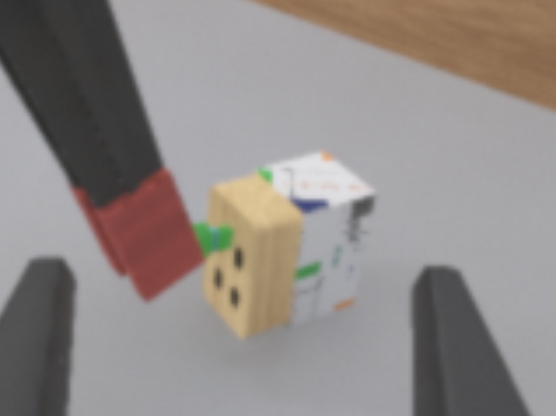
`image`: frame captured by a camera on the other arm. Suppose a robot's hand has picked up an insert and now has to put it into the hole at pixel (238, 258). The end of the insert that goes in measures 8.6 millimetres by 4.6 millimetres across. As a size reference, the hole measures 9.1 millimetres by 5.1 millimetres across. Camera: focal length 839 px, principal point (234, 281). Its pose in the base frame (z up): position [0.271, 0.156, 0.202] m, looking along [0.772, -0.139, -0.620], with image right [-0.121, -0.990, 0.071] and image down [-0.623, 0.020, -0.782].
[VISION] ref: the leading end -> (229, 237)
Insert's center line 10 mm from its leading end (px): (203, 241)
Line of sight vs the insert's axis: 55°
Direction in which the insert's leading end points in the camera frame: [0.80, -0.18, 0.57]
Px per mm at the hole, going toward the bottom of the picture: 3.0
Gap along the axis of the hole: 4.7 mm
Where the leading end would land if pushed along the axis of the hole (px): (241, 233)
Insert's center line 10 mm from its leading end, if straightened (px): (202, 244)

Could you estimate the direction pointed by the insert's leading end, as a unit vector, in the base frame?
[0.45, -0.88, -0.15]

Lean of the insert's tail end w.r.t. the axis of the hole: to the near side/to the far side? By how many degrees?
Unclear from this view: probably between 38° to the near side and 1° to the near side. A closer look or another angle would help.

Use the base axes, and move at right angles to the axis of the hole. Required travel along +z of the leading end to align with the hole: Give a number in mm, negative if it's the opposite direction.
-10.6

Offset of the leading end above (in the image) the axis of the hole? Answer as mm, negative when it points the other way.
+7.8

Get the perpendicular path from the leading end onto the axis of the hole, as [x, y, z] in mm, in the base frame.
[0.2, 0.1, -10.6]

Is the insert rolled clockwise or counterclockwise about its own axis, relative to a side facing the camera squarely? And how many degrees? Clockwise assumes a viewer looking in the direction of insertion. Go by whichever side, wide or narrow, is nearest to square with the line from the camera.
Can't tell exactly from this view: probably between 70° clockwise and 7° clockwise. I'd look again from closer, or from another side.

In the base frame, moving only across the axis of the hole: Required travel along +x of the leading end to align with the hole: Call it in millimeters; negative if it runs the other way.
+0.2

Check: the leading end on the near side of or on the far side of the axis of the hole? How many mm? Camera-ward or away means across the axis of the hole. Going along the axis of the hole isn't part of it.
Can't tell exactly from this view: probably between 15.0 mm to the near side and 4.0 mm to the near side. I'd look again from closer, or from another side.

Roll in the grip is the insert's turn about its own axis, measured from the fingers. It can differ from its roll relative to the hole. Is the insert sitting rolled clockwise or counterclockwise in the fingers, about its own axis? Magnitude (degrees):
Unclear from this view: probably between 36° clockwise and 27° counterclockwise. I'd look again from closer, or from another side.

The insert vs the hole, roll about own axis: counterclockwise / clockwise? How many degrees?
Can't tell exactly from this view: somewhere between 37° clockwise and 25° counterclockwise. A closer look or another angle would help.
